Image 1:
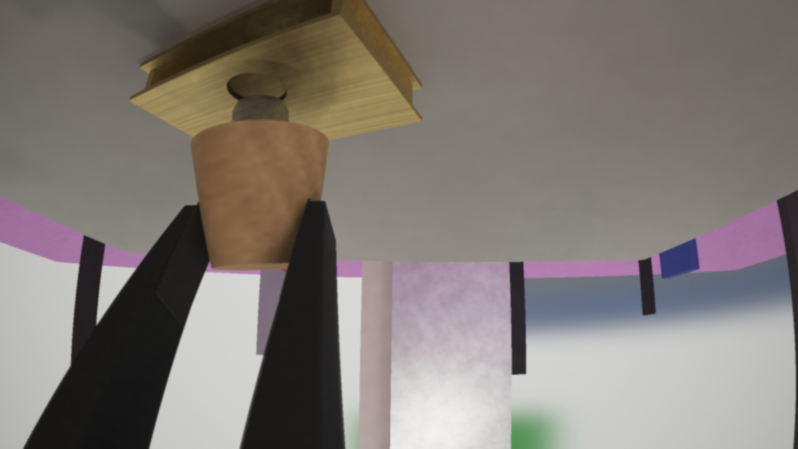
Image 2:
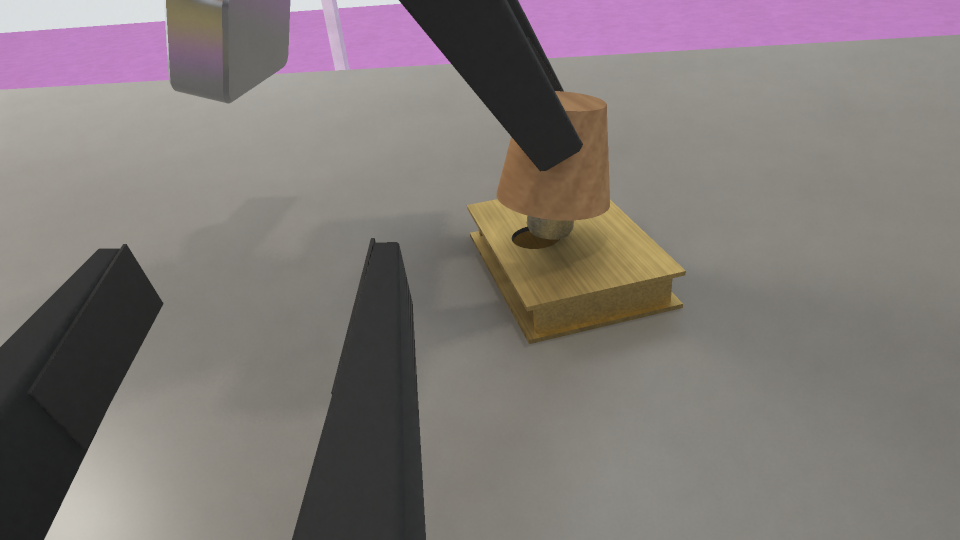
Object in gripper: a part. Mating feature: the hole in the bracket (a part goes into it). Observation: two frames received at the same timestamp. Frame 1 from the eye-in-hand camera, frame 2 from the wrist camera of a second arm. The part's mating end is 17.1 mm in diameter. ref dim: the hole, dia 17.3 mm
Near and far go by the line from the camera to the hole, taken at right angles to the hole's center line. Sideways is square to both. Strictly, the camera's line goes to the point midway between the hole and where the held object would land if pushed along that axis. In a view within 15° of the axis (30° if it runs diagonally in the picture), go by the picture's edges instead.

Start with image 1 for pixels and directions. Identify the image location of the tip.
(260, 105)

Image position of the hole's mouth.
(256, 90)

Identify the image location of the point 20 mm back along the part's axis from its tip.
(259, 169)

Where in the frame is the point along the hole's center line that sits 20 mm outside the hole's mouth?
(246, 152)

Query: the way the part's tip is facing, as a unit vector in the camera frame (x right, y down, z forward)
[-0.08, -0.99, 0.15]

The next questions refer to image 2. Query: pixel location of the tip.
(549, 231)

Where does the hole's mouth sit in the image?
(535, 236)

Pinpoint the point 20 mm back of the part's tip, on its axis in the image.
(555, 179)

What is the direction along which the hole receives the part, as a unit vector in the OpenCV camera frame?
[0.09, 0.85, 0.52]

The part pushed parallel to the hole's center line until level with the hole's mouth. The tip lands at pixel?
(549, 236)

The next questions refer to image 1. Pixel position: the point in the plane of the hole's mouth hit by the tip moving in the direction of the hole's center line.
(261, 98)

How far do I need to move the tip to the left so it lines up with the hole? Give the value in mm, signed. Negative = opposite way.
2.0

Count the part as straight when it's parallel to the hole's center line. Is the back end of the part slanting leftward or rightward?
It slants rightward.

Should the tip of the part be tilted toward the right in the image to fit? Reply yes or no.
yes

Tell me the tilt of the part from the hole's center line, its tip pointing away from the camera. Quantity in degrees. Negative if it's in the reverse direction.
-5

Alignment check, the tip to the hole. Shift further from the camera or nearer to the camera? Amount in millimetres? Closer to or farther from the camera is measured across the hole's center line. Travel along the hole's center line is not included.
Nearer, 4.6 mm

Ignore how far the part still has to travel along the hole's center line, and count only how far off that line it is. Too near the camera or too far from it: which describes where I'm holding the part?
Too far from it.
